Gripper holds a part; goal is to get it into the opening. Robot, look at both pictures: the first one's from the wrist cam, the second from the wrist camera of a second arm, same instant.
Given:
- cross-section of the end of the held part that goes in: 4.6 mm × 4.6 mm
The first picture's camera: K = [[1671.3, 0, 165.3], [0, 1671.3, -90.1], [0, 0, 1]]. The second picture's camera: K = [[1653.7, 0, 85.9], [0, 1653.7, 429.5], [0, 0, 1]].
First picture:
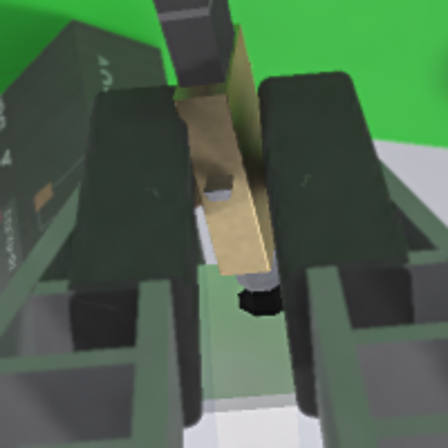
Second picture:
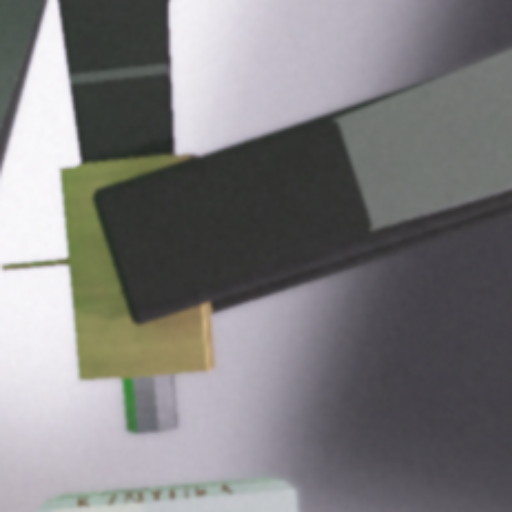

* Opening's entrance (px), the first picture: [264, 298]
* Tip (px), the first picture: [262, 276]
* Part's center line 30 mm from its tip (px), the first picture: [194, 7]
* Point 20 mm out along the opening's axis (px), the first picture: [251, 127]
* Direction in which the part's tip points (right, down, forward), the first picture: [0.23, 0.88, 0.42]
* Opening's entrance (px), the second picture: [122, 491]
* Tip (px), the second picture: [152, 430]
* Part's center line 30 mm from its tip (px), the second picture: [122, 97]
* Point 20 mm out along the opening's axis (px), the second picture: [103, 273]
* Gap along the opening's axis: 5.3 mm
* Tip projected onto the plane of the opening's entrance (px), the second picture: [157, 488]
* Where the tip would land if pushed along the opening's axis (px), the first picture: [266, 319]
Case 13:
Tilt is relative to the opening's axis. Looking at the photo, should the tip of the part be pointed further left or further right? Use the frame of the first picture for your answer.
It should be pointed further left.
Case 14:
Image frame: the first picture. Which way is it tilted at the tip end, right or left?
right
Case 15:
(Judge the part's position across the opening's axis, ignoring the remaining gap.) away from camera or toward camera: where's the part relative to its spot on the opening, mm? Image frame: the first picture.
toward camera, 3.2 mm
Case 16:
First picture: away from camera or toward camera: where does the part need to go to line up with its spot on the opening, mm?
away from camera, 3.2 mm
